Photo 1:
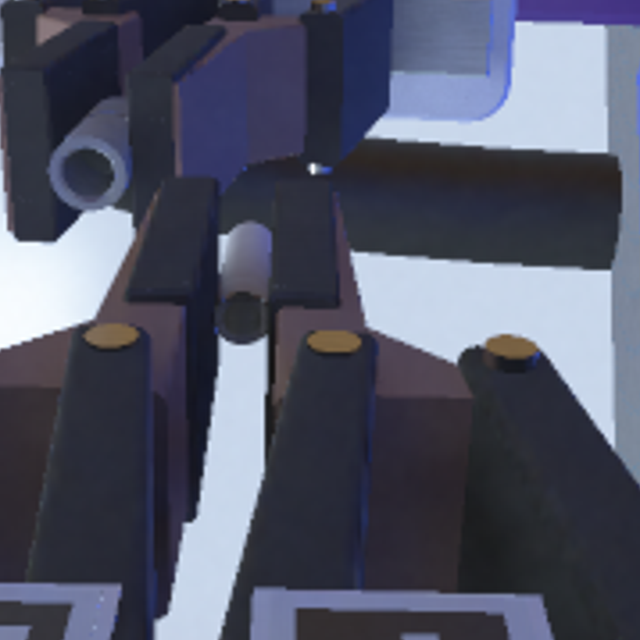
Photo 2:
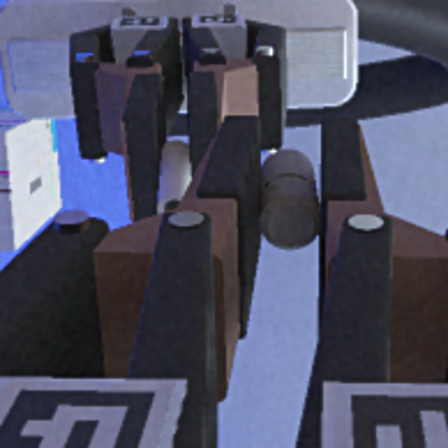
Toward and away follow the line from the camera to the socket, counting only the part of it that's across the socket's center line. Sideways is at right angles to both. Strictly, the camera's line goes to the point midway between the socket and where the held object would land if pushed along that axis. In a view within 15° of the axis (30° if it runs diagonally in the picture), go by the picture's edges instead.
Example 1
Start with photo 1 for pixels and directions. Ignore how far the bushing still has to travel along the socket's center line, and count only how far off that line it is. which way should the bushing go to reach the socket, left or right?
left

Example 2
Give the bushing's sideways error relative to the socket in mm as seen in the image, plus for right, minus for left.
+24.6 mm

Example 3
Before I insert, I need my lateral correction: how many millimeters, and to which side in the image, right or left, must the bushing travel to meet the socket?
24.6 mm, left

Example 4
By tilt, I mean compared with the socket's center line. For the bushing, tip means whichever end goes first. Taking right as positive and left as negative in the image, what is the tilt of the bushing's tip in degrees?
-2°

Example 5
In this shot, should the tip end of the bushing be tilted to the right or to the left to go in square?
It should be tilted to the right.

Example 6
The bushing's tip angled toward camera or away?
away

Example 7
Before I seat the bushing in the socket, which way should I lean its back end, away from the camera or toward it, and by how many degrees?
Away from the camera, by 5 degrees.
